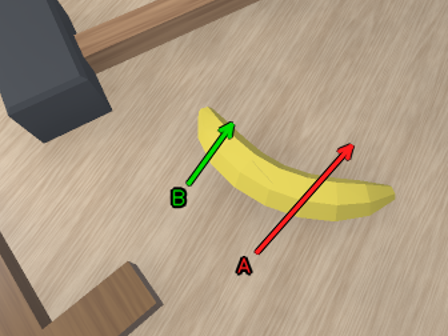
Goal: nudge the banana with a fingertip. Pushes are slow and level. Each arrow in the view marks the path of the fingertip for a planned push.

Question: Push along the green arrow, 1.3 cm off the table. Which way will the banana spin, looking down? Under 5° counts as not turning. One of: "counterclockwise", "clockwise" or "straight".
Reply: clockwise
